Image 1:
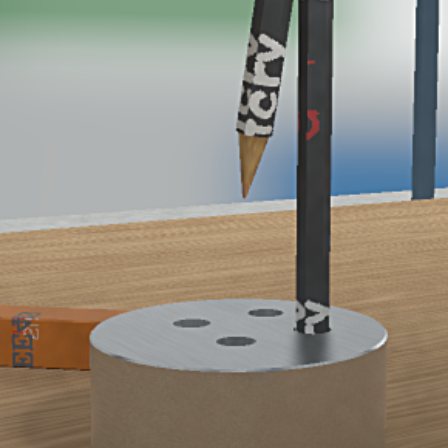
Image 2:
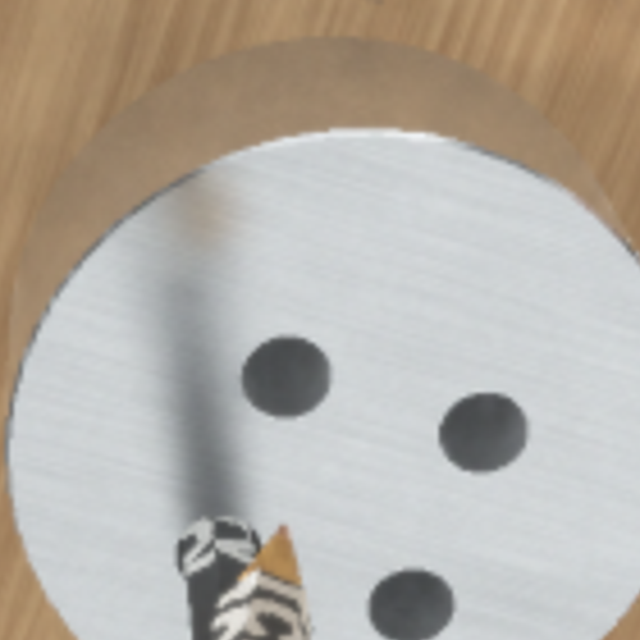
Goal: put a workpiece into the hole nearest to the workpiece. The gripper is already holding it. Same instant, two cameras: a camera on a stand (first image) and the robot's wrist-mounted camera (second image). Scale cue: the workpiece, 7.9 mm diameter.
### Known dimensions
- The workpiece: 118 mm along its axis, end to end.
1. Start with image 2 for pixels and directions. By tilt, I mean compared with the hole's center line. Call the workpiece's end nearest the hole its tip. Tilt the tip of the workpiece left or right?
Left
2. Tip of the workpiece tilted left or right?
Right
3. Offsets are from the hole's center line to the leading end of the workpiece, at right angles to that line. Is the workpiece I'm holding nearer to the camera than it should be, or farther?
It's nearer than it should be.
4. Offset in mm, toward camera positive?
1 mm
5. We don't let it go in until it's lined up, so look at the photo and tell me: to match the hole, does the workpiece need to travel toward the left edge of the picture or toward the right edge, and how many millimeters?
Toward the right edge, 3 mm
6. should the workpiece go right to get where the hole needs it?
yes
